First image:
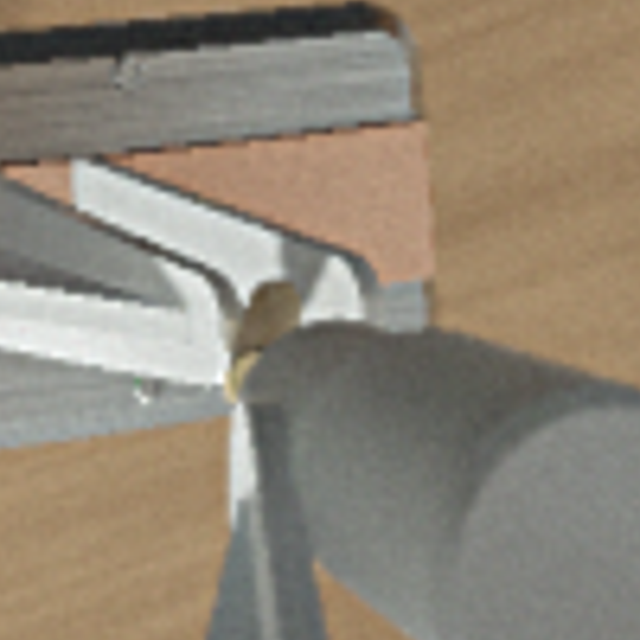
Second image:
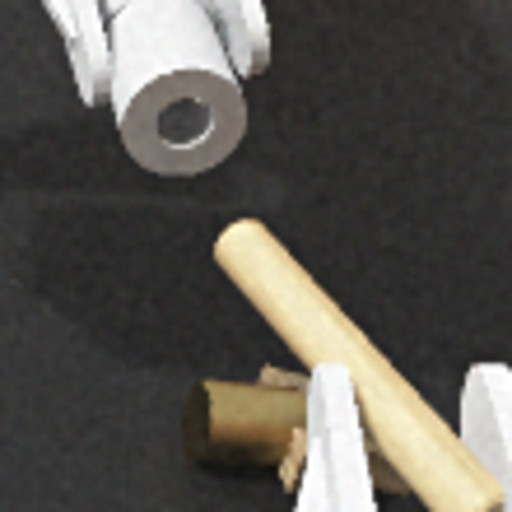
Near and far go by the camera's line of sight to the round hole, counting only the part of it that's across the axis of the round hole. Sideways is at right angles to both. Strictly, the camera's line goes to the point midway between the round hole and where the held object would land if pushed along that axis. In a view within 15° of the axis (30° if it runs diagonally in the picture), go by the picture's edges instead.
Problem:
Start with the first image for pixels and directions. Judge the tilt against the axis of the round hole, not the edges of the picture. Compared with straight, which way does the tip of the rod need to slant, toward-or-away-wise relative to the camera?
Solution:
Away from the camera

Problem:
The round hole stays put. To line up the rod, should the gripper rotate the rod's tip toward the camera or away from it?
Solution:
Rotate the tip 14.1° away from the camera.

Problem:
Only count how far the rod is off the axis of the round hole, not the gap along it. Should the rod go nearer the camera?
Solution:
Yes

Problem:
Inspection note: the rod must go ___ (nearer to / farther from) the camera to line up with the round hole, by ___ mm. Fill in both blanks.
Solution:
Nearer to, 1.4 mm

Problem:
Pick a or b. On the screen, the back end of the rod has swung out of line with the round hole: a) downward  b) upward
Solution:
b

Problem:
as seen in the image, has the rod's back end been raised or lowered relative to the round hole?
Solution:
it's been raised.

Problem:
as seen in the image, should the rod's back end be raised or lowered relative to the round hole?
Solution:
it should be lowered.
